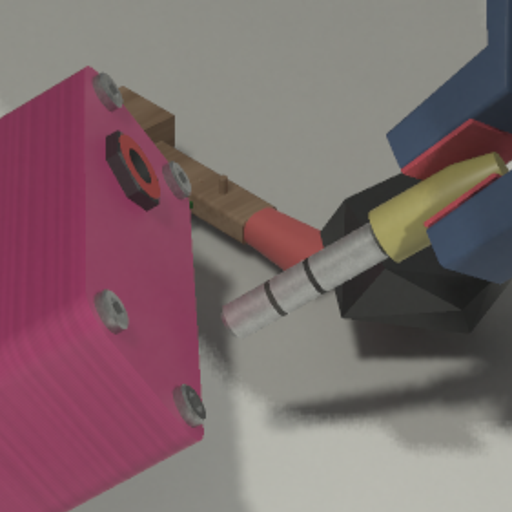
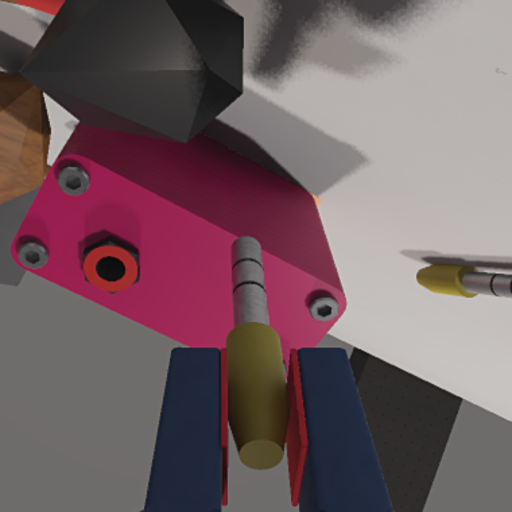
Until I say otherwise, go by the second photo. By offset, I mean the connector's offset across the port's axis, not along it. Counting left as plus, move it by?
28.8 mm

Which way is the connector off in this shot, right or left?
It's off to the right.

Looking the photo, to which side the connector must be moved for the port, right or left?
Left

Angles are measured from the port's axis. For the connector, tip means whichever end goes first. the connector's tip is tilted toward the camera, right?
yes

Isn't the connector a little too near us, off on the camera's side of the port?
Yes

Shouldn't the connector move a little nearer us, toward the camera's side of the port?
No

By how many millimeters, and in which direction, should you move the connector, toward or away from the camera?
11.2 mm away from the camera
